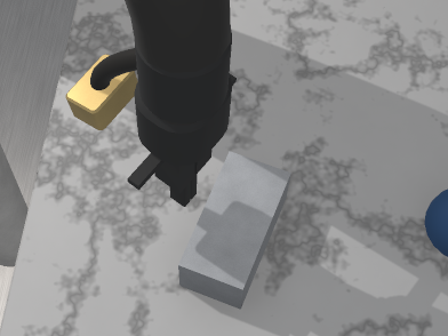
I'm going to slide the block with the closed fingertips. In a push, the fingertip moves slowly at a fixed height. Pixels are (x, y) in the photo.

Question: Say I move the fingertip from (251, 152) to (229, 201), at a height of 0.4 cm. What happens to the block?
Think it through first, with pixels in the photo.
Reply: In the photo, it goes mostly down.
The center of mass is at (235, 229). Projected to the push's height, it's at (234, 239).
The push's line passes left of the center of mass.
Pushing down, left of the center of mass, turns it counterclockwise.
Answer: It slides, and turns counterclockwise by about 5° (seen from above).
